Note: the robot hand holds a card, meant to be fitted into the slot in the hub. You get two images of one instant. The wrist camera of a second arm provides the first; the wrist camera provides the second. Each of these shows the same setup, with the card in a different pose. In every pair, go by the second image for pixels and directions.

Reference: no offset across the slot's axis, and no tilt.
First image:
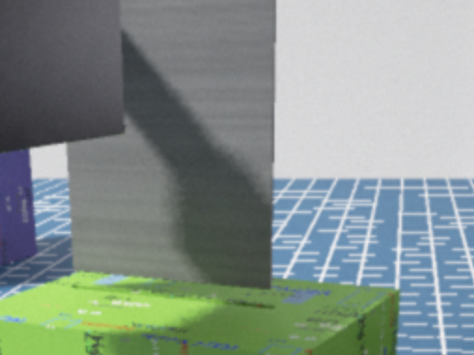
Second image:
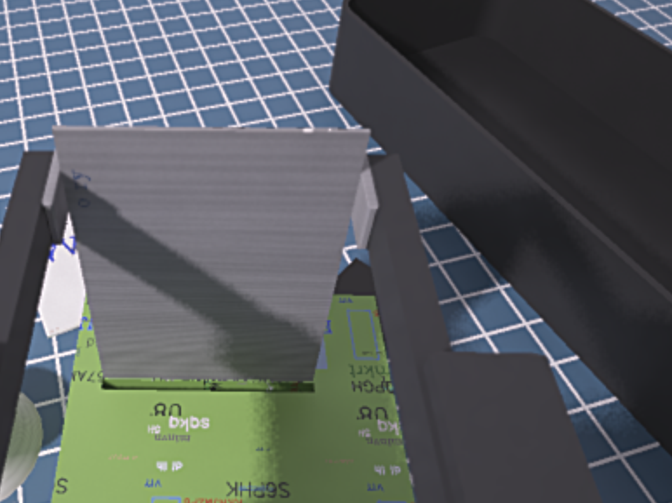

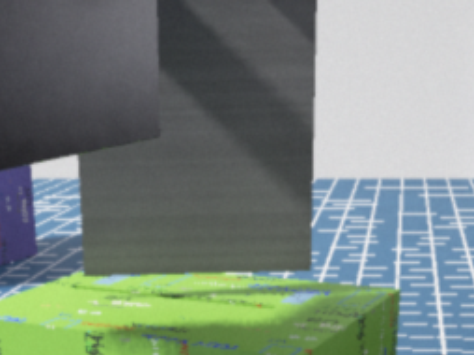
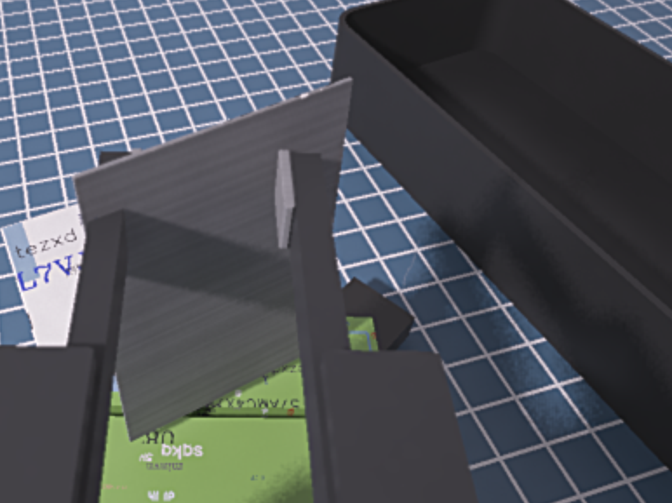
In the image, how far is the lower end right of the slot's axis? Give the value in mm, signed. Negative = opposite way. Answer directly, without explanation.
7
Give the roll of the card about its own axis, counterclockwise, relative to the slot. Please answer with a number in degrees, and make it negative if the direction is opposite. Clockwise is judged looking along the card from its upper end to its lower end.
29
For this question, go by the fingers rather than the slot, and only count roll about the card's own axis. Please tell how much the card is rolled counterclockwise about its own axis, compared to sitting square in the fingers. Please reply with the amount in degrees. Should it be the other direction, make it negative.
29
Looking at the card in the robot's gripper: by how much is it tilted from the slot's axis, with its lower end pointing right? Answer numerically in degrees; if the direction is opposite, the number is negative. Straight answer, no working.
1
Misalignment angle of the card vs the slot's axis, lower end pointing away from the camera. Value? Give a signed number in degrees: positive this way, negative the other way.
-2
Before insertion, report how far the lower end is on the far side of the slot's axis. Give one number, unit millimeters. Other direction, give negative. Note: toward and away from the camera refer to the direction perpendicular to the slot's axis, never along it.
3
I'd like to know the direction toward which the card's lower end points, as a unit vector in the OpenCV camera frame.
[0.04, 0.75, 0.66]

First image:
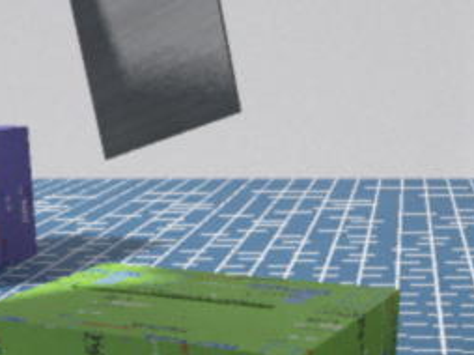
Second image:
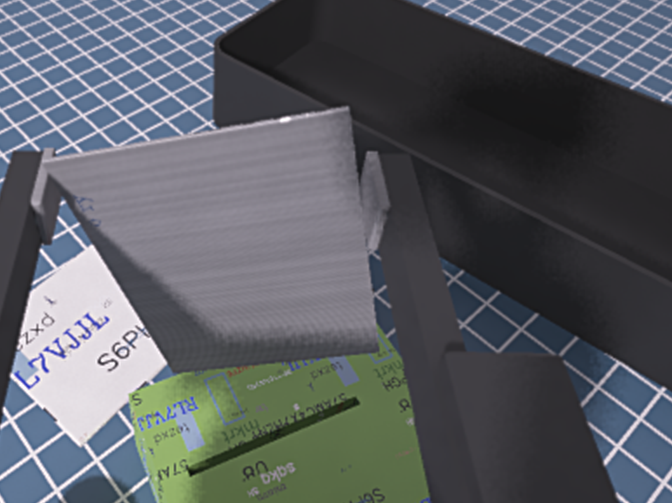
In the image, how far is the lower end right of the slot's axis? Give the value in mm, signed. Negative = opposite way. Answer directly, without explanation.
-4
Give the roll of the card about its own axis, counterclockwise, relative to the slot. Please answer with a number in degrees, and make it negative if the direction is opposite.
-24
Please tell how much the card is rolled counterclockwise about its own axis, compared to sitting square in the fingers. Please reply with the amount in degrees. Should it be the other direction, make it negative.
0
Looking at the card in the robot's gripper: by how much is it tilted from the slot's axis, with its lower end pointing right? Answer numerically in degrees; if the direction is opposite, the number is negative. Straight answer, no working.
13
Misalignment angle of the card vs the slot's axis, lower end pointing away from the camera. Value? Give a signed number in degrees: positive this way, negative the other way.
6
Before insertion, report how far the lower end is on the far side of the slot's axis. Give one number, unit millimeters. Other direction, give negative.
2
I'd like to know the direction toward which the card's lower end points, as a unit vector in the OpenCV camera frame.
[0.25, 0.65, 0.72]
